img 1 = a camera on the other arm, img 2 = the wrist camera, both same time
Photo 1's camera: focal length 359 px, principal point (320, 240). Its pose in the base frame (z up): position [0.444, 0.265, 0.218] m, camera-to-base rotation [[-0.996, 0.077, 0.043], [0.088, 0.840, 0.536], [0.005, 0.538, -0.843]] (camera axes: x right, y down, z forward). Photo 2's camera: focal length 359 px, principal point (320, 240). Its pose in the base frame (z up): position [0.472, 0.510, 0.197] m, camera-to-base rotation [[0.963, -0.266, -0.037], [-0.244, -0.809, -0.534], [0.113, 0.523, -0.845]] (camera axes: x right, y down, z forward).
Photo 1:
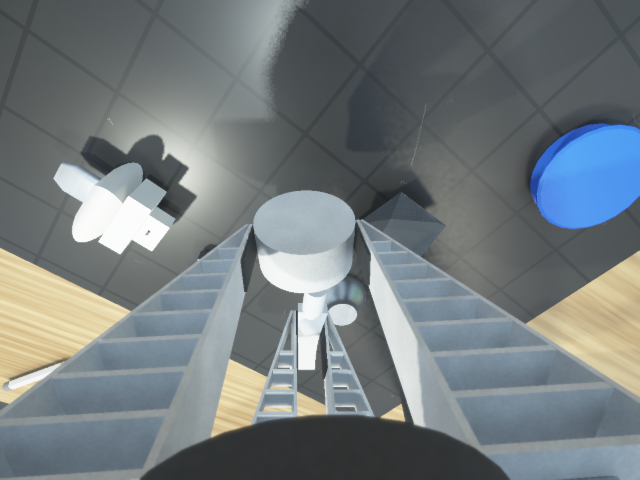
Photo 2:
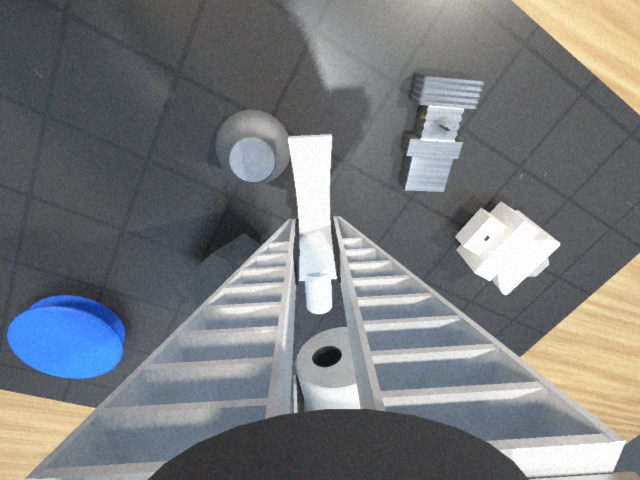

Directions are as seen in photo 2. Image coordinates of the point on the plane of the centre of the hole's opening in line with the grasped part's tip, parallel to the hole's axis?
(329, 351)

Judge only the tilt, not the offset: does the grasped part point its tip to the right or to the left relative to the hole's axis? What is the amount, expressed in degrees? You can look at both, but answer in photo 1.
right, 8 degrees

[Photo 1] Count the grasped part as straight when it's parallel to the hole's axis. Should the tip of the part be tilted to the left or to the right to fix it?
The tip should be tilted to the left.

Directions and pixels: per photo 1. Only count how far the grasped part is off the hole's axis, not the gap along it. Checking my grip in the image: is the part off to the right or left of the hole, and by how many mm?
Left, 1 mm

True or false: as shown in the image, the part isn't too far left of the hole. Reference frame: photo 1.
False

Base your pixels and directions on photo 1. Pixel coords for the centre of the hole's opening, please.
(318, 257)

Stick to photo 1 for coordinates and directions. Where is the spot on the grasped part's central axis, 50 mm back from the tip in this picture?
(306, 340)

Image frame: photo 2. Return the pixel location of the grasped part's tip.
(319, 306)

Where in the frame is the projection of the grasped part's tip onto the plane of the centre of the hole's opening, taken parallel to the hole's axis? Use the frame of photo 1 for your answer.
(315, 252)

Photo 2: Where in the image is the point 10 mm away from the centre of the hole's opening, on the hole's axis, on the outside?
(323, 340)

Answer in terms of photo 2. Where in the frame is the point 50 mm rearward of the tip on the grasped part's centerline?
(313, 208)

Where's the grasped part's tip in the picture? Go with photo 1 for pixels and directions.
(316, 289)

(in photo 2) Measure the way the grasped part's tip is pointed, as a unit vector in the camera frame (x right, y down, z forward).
[0.05, 0.92, 0.40]

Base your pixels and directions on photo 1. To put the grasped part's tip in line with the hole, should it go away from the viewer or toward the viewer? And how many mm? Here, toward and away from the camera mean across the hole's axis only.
toward, 3 mm

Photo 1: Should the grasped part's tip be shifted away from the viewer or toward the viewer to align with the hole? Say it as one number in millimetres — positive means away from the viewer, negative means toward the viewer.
-3

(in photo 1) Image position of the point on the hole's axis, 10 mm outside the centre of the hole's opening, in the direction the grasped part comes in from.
(318, 271)

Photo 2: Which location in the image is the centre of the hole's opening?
(326, 356)

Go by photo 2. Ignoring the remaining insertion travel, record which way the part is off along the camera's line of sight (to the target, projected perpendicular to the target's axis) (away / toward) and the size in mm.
Away, 3 mm

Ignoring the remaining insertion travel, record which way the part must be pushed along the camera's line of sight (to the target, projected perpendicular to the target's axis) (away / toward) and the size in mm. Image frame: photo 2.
Toward, 3 mm
